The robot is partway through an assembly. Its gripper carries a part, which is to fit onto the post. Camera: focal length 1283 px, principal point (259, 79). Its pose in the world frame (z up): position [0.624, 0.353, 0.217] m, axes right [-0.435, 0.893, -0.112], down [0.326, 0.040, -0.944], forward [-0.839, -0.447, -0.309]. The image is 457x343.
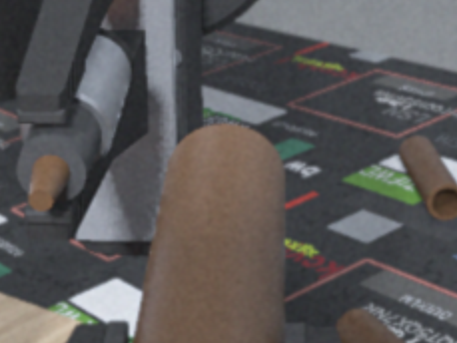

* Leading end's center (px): (225, 177)

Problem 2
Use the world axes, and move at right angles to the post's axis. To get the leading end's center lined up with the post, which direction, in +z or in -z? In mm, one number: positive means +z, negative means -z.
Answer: -1.8
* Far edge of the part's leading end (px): (211, 227)

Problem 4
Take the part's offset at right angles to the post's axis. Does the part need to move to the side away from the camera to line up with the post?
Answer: Yes

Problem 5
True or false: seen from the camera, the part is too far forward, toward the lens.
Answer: True

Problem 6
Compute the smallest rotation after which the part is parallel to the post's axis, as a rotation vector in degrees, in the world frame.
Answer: [0, 0, 0]
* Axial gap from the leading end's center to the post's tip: 1.8 mm
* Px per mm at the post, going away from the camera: 6.6
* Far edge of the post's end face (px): (38, 210)
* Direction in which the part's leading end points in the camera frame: [0.02, -0.38, 0.92]
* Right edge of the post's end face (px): (52, 203)
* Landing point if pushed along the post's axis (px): (226, 171)

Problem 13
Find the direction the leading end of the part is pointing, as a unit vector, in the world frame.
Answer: [-0.91, -0.41, 0.07]

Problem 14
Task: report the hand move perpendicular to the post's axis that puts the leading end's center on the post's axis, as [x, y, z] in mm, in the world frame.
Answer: [10.2, -23.1, -1.8]
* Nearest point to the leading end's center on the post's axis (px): (38, 207)

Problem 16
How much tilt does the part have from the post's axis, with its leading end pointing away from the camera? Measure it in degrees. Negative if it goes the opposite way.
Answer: 0
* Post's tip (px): (40, 200)
